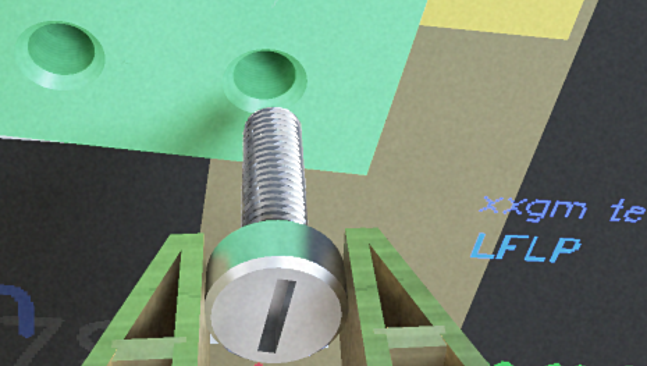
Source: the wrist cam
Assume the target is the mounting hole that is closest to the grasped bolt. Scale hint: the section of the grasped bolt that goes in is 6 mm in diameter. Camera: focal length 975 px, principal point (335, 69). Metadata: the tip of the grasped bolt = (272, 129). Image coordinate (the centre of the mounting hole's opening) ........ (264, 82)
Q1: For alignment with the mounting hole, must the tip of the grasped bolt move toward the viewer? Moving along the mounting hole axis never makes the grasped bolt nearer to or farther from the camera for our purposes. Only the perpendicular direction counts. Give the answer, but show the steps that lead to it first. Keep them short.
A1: Tip at (272, 129), mounting hole at (264, 82)
Gap along the axis ≈ 10.2 mm
Pushed straight in, it lands at (269, 66)
Its miss has a component of 15.8 px toward the viewer
Scale that way ≈ 7.04 px/mm
Offset = 15.8 / 7.04 = 2.2 mm
Final answer: no

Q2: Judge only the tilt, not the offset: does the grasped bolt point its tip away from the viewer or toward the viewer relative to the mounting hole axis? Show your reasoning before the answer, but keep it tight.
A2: If it were straight, the grasped bolt would be seen about 42° from end-on
It's seen about 34° from end-on
Its back end leans 42 - 34 = 8° toward the viewer, so its tip points away from the viewer
Final answer: away

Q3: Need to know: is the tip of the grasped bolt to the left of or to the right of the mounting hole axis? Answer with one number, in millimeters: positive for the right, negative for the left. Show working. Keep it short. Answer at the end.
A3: Tip at (272, 129), mounting hole at (264, 82)
Gap along the axis ≈ 10.2 mm
Pushed straight in, it lands at (269, 66)
Its miss has a component of 5.3 px to the right
Scale that way ≈ 9.1 px/mm
Offset = 5.3 / 9.1 = 0.6 mm
Final answer: 0.6

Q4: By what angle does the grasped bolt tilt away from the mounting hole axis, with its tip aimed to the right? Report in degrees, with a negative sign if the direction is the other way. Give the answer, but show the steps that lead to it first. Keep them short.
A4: Tip at (272, 129)
20 mm back along its center line: (275, 262)
If it were straight, that would be at (279, 287)
The difference has a component of 3.6 px to the left
At about 11.85 px/mm, that's 3.6 / 11.85 = 0.3 mm
Its back end leans asin(0.3 / 20) = 1° that way, so its tip points to the right
Final answer: 1
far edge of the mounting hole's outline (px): (266, 106)
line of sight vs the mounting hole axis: 40 deg
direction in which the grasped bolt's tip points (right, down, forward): [-0.07, -0.51, 0.86]
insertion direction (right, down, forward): [-0.08, -0.63, 0.77]
